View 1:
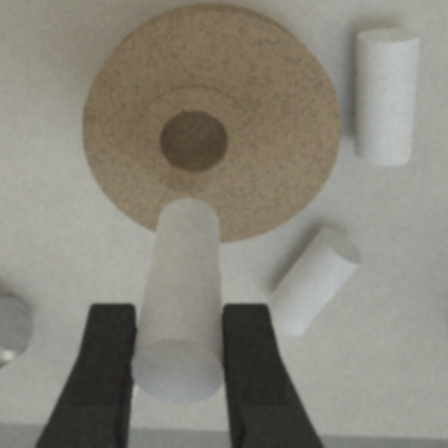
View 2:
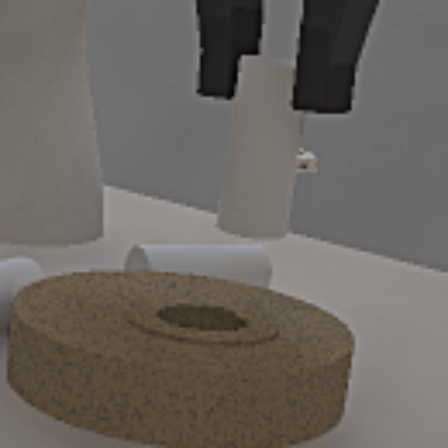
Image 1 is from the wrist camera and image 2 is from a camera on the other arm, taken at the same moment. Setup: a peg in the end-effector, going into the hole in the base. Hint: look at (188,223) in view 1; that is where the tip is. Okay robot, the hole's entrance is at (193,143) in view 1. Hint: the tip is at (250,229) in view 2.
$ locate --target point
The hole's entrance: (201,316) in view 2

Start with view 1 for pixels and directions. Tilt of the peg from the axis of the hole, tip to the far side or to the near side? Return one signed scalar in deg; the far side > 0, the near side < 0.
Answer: 1

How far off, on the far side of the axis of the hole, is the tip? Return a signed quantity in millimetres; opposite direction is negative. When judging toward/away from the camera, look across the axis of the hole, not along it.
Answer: 14

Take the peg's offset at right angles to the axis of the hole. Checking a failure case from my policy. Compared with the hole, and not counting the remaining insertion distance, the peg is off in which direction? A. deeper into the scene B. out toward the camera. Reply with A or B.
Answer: A
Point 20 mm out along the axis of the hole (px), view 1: (193,182)
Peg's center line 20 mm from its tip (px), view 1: (183,286)
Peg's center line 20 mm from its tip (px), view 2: (264,141)
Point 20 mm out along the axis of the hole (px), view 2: (212,227)
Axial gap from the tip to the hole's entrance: 18 mm
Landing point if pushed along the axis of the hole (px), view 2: (240,308)
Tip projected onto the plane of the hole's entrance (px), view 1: (189,183)

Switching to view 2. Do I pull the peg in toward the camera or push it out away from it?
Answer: Pull it in toward the camera, 11 mm.
